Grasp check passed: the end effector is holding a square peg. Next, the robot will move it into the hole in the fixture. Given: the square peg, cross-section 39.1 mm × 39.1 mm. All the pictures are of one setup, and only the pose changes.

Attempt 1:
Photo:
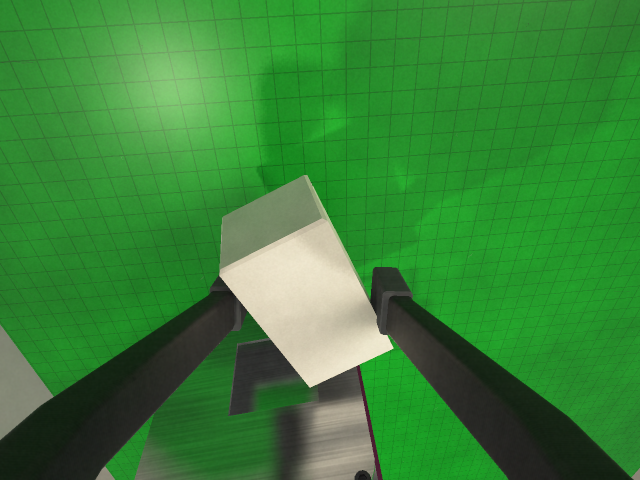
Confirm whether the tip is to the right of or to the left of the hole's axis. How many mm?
34.5 mm right
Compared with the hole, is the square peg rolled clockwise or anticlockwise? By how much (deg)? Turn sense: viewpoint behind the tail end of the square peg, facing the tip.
7° anticlockwise
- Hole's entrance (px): (274, 369)
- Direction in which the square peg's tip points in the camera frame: [0.40, 0.73, 0.55]

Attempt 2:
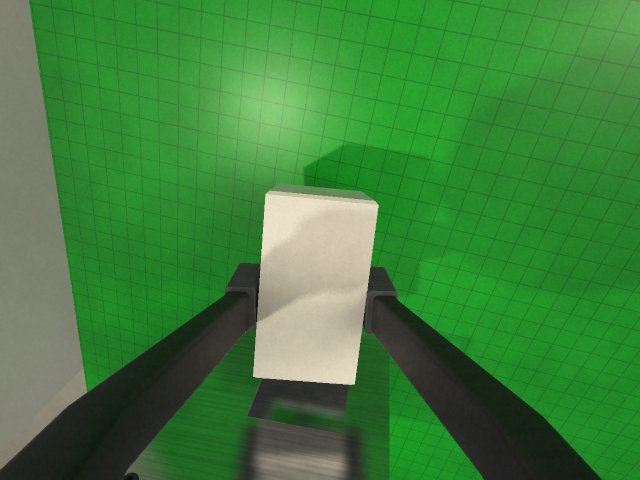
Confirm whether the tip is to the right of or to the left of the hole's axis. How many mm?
0.2 mm left
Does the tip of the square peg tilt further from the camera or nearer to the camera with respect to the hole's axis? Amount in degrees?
14° nearer
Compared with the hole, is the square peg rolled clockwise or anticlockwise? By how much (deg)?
10° anticlockwise
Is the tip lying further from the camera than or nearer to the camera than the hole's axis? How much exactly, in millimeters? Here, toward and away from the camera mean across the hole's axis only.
0.1 mm further
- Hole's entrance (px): (303, 386)
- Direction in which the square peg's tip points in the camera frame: [-0.10, 0.97, 0.21]

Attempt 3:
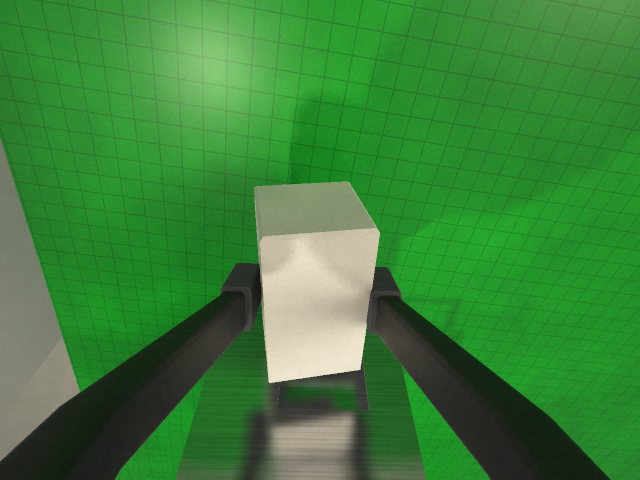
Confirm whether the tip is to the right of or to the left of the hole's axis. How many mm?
7.9 mm left
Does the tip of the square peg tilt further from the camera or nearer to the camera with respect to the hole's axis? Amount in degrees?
0°
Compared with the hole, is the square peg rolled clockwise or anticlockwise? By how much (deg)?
11° anticlockwise
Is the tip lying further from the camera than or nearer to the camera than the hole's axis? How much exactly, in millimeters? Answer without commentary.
2.6 mm further
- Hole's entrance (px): (323, 370)
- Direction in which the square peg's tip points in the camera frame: [-0.03, 0.84, 0.55]

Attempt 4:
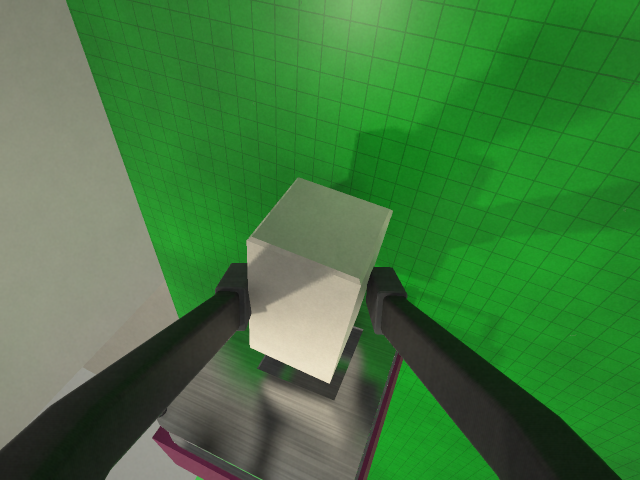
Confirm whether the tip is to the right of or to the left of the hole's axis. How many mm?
1.9 mm left
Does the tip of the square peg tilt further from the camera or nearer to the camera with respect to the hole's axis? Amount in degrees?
4° further
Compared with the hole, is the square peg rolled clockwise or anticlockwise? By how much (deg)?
1° anticlockwise
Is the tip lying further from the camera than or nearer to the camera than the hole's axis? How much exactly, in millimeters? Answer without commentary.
1.8 mm further
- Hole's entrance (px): (312, 348)
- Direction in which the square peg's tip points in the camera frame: [-0.12, 0.70, 0.71]

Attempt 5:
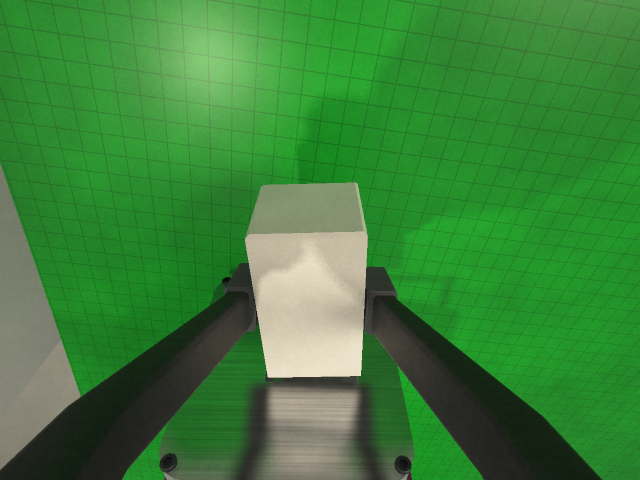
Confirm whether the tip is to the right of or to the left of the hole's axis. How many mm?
1.3 mm right
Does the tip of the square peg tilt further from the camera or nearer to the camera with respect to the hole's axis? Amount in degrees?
0°
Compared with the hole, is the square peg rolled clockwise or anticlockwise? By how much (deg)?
0°
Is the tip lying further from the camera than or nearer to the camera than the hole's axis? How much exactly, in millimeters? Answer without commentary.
1.9 mm nearer
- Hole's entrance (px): (312, 345)
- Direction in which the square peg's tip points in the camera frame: [0.03, 0.83, 0.55]
